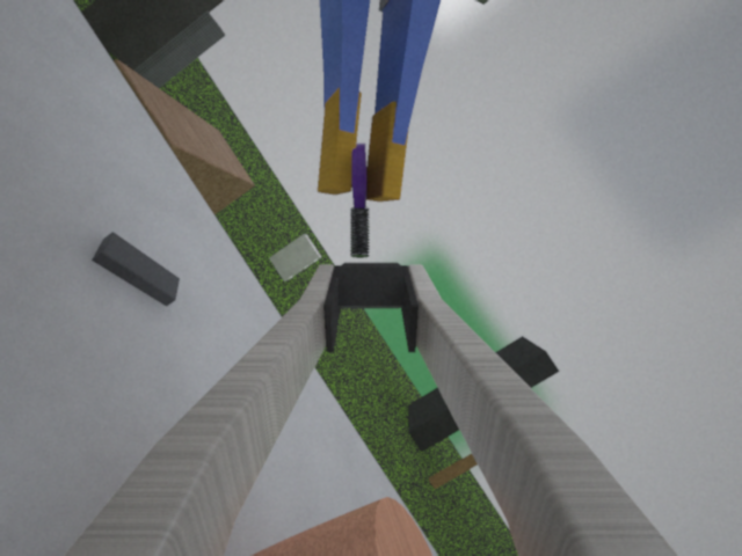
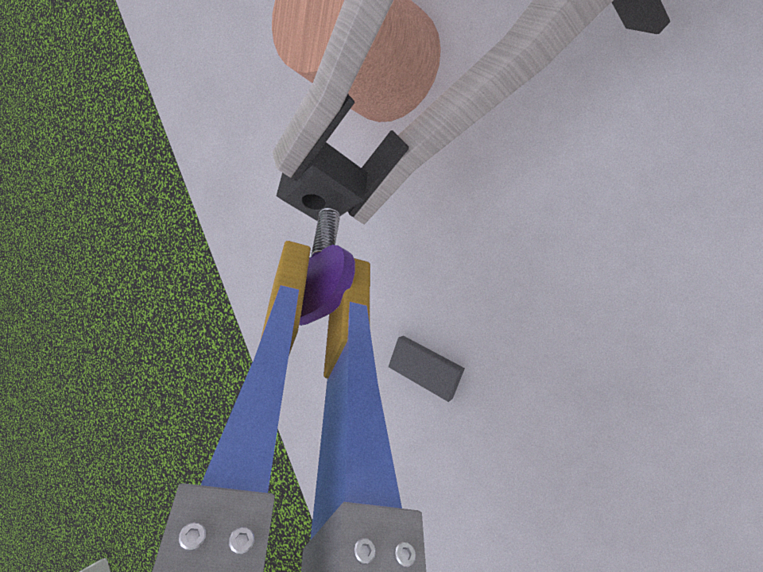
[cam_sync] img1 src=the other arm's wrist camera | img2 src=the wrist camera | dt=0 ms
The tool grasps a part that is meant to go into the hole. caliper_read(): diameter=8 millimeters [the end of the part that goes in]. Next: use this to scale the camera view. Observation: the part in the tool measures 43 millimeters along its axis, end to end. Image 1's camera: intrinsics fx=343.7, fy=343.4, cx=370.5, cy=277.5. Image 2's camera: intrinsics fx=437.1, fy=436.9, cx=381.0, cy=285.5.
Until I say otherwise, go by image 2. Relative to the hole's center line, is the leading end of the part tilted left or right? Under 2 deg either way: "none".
none

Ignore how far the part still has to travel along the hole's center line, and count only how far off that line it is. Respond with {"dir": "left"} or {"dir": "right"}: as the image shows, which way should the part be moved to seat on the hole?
{"dir": "left"}

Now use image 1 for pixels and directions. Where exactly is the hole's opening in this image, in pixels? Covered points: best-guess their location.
(374, 267)

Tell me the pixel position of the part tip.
(359, 256)

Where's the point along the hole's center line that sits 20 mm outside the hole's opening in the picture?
(374, 219)

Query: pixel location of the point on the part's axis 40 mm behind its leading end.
(360, 160)

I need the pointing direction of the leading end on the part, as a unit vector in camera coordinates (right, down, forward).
[0.00, 0.99, -0.13]

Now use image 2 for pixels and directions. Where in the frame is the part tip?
(329, 214)

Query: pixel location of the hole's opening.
(313, 202)

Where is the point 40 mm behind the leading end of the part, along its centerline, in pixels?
(312, 310)

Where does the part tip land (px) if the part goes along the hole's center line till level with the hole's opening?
(331, 206)

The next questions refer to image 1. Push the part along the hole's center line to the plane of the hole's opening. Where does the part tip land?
(359, 266)

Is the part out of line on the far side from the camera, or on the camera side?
On the camera side, 3.4 mm.

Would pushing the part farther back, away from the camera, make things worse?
No
